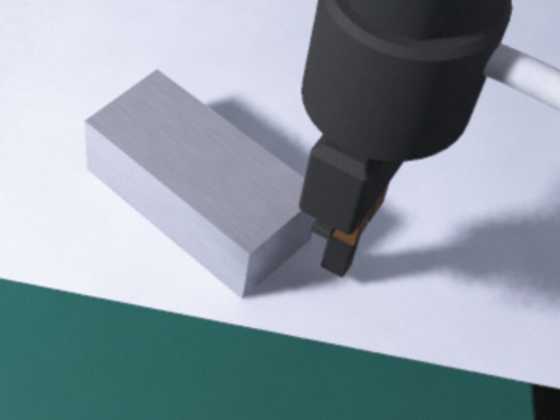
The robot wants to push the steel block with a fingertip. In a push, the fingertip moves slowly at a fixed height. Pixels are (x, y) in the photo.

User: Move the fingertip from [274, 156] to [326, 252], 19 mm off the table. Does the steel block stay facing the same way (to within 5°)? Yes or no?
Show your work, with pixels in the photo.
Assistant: In the photo, it goes mostly down.
The center of mass is at [198, 180].
The push's line passes right of the center of mass.
Pushing down, right of the center of mass, turns it clockwise.
Answer: No
